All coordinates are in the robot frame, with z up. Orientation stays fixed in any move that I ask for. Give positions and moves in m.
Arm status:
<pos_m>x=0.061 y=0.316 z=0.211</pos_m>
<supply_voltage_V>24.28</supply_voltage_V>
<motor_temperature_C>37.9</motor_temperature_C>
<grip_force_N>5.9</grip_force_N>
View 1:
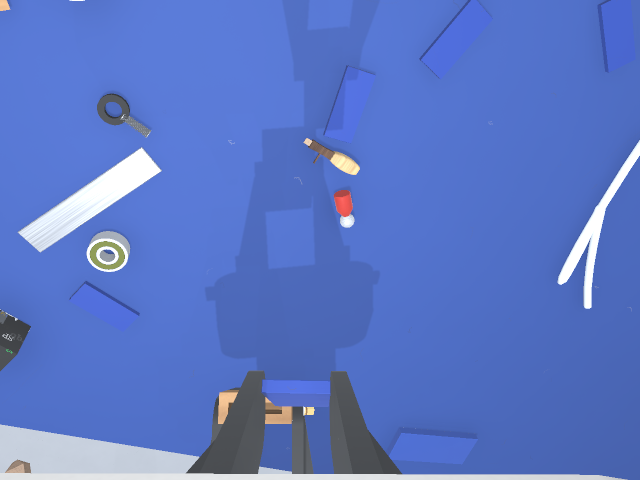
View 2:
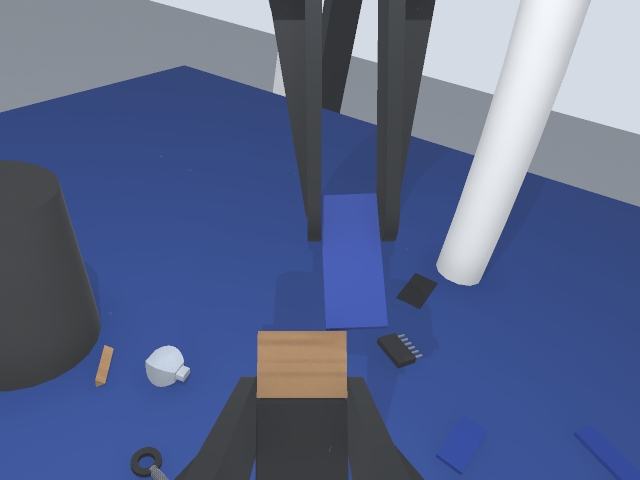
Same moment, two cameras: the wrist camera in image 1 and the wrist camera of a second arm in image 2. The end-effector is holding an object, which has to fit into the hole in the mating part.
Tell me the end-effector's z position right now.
0.211
